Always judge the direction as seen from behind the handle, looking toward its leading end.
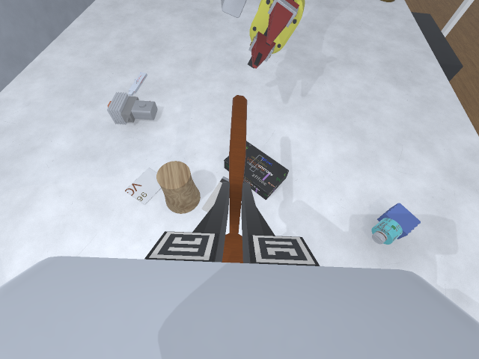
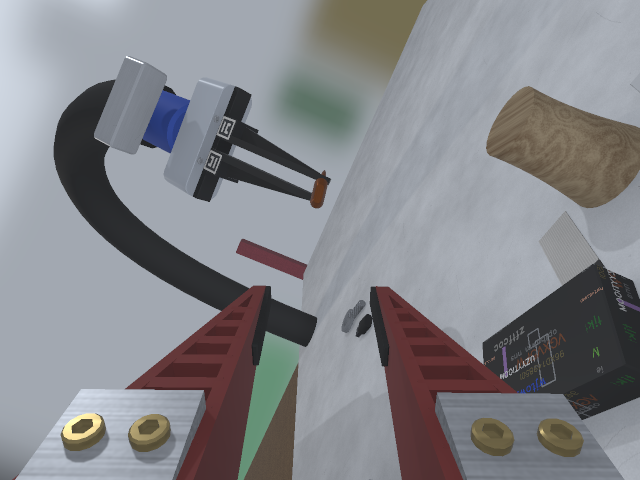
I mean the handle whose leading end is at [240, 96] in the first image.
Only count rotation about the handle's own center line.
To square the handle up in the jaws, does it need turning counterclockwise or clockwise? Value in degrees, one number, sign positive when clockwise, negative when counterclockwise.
-10

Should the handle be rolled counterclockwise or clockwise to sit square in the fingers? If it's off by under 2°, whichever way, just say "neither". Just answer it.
counterclockwise

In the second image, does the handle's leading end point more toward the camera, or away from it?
toward
